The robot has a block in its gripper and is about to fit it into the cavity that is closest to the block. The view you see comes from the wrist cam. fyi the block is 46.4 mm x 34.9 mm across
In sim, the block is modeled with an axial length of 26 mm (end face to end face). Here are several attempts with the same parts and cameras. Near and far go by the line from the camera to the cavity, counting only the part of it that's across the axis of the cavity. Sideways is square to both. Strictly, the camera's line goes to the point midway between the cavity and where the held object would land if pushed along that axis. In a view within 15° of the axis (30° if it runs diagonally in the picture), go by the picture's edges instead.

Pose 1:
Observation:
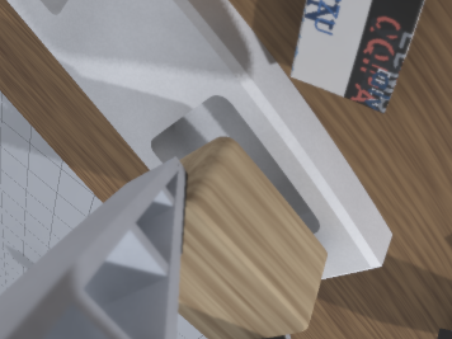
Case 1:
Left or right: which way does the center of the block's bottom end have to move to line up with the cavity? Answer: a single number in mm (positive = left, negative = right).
7.0
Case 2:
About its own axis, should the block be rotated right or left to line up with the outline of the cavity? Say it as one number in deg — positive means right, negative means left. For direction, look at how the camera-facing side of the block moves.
-2
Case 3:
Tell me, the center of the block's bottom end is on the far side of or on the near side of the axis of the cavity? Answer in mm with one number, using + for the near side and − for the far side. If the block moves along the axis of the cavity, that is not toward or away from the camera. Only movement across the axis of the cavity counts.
-2.5
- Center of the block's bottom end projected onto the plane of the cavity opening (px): (247, 203)

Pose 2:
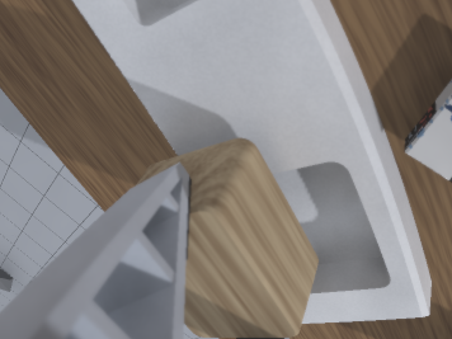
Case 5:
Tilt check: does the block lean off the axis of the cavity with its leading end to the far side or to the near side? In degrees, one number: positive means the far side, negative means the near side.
-1
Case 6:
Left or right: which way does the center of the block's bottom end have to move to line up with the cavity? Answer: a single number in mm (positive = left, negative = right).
-22.5
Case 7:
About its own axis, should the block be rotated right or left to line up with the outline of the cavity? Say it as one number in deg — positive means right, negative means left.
0
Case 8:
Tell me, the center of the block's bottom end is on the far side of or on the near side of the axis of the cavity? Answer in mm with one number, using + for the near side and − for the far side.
0.7
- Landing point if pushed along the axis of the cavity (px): (239, 208)

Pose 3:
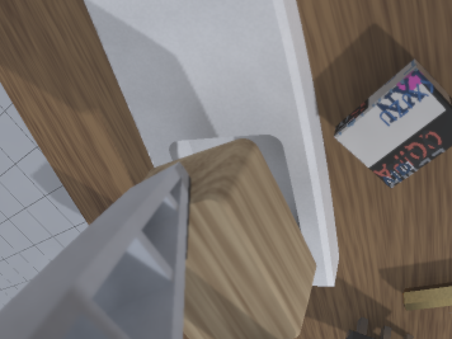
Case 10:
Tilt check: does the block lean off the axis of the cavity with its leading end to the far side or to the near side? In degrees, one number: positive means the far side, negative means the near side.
4
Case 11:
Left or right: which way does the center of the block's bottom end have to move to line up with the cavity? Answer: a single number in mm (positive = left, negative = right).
0.8
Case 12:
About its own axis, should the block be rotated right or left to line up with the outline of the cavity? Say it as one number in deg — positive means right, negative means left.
14
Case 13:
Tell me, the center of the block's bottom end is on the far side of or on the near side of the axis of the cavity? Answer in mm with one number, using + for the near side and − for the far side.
6.1
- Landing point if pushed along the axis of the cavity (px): (247, 188)

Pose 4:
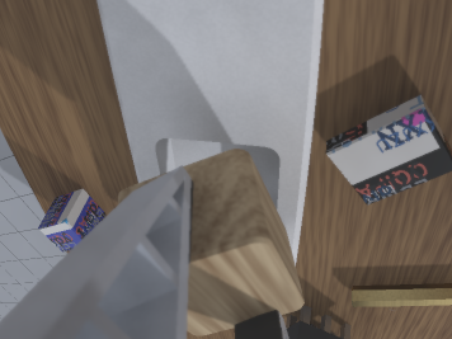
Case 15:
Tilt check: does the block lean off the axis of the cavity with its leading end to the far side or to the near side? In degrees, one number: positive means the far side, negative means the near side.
-4
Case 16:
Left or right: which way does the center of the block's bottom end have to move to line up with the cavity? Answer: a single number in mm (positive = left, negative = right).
-1.6
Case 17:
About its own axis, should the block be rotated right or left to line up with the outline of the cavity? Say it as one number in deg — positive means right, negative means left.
17
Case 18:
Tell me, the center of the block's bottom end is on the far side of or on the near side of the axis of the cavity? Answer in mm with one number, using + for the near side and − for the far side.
7.8
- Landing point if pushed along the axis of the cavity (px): (219, 183)
